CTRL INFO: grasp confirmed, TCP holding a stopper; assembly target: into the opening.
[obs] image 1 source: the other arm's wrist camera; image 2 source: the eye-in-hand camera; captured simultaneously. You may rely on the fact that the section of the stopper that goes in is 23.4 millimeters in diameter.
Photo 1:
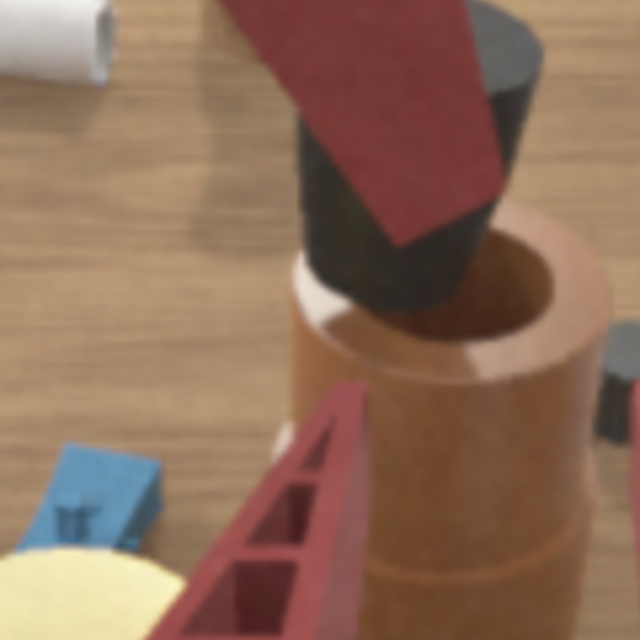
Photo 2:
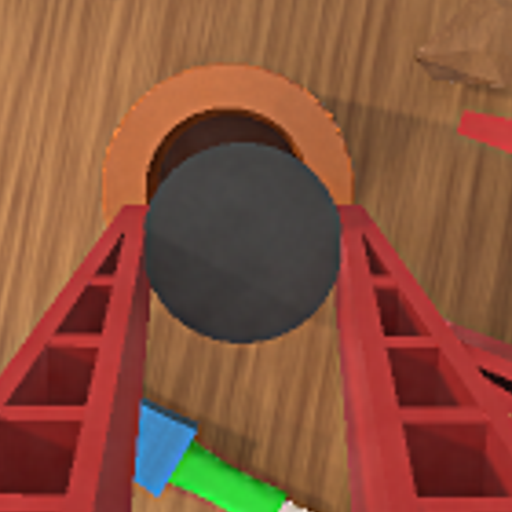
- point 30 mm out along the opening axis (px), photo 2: (222, 192)
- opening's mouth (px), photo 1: (452, 279)
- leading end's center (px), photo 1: (383, 265)
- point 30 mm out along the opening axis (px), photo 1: (471, 50)

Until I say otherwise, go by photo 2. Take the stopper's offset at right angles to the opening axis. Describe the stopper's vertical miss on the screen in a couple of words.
Too far down

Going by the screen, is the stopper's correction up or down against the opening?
The correction is up on the screen.
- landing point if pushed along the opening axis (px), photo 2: (248, 254)
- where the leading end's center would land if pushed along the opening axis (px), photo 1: (381, 306)
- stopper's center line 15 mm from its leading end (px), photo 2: (245, 250)

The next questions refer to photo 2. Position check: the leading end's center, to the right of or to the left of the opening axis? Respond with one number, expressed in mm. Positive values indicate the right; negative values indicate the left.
3.1

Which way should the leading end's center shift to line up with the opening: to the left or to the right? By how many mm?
left, 3.1 mm
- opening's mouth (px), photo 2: (227, 189)
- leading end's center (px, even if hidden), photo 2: (248, 257)

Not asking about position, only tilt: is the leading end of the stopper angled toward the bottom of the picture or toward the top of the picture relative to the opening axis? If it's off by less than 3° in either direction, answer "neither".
down

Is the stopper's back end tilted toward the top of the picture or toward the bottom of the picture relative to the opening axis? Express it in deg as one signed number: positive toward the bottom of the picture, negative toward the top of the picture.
-7
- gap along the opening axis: 5.7 mm

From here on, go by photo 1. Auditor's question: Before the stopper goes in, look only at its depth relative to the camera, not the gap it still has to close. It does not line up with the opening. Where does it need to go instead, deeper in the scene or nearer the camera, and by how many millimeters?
Deeper in the scene, 6.1 mm

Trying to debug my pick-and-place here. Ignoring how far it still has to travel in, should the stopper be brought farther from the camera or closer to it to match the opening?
Farther

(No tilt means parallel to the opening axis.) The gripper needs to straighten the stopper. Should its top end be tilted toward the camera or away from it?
toward
